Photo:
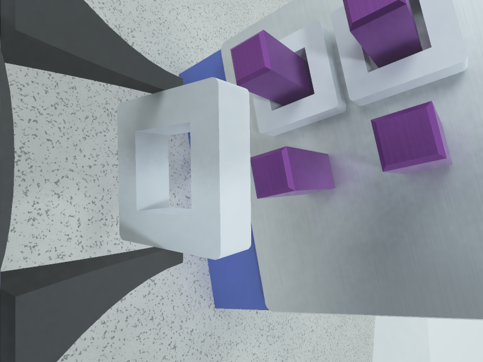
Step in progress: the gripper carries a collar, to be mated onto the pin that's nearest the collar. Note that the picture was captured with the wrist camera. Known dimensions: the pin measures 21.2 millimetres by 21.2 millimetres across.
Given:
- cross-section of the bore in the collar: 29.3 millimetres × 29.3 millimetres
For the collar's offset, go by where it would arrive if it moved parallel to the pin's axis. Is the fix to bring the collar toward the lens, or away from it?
Toward the lens, 7 mm.

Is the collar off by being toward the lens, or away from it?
Away from the lens, 7 mm.

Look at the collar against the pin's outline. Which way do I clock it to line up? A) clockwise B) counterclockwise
B

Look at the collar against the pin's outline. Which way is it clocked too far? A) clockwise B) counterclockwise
A

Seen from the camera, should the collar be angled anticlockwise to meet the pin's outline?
Yes

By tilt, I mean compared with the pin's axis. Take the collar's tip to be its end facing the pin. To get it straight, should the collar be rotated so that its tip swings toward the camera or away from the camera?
Away from the camera
